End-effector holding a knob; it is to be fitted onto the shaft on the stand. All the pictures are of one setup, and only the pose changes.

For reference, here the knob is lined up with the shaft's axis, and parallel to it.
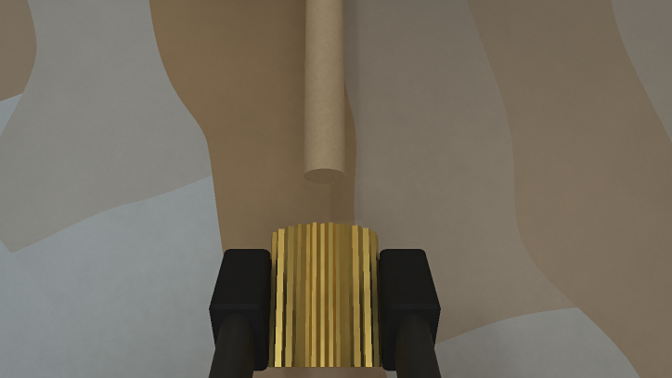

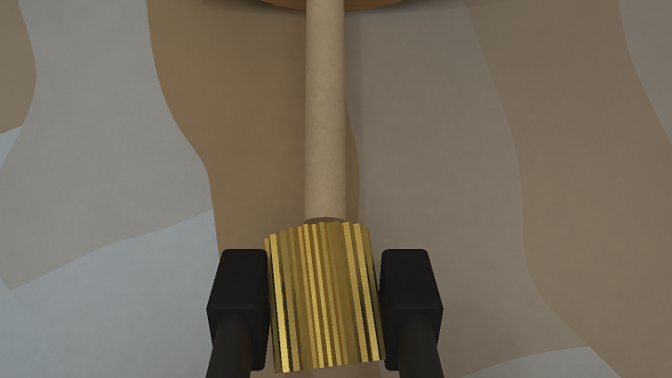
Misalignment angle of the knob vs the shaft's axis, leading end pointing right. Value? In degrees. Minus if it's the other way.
-7.0

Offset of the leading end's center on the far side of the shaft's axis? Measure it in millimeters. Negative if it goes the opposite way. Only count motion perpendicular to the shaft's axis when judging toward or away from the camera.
0

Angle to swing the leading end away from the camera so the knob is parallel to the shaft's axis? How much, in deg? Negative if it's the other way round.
0.0

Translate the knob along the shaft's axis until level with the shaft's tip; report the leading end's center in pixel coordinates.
(316, 223)

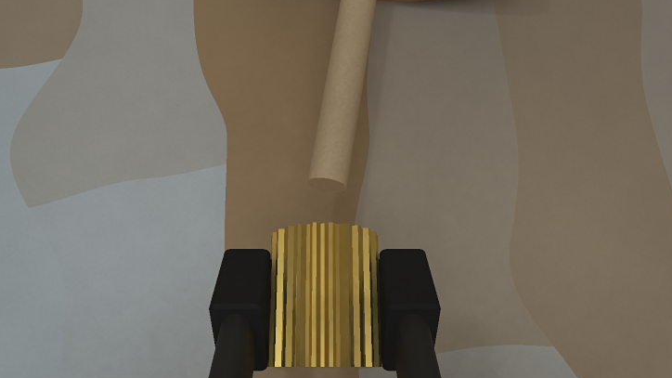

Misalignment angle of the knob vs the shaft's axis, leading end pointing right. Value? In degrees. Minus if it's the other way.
-9.2

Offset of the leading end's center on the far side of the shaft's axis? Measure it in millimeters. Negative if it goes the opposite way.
-5

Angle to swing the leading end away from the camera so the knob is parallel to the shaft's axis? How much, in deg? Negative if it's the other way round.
-1.0

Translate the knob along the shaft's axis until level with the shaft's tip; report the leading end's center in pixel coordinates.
(334, 176)

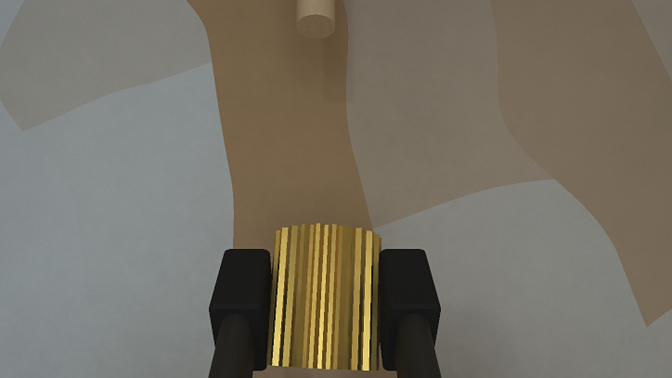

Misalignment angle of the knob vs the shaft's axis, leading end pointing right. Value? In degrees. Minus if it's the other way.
2.8

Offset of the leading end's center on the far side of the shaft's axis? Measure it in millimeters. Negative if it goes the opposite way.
0

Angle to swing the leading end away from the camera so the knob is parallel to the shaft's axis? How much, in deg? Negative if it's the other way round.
-0.2

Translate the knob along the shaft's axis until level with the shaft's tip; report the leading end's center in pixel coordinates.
(327, 27)

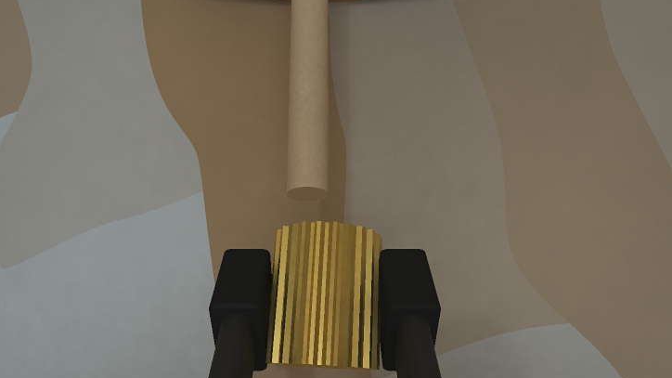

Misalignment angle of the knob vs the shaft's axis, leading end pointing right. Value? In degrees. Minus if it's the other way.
3.1

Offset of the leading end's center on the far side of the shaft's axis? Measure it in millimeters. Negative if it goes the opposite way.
-1

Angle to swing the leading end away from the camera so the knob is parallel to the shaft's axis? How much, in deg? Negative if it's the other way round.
-0.2

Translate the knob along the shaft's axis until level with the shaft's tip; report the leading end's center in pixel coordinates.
(328, 192)

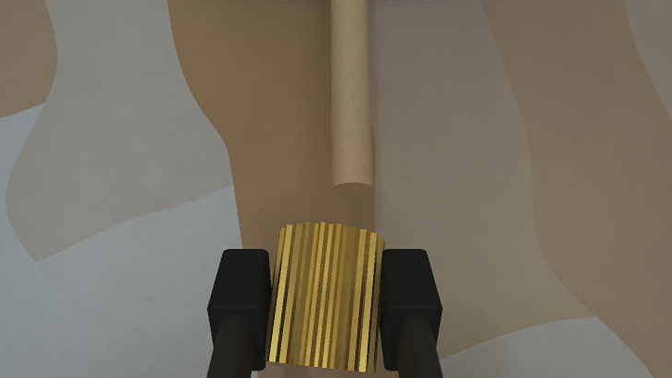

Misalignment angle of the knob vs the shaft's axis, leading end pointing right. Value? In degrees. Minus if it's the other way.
6.1

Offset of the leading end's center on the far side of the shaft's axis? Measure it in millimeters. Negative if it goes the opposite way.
-2

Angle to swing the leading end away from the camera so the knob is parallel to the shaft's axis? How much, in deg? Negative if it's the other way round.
0.3

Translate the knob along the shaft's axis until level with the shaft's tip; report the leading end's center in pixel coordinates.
(332, 185)
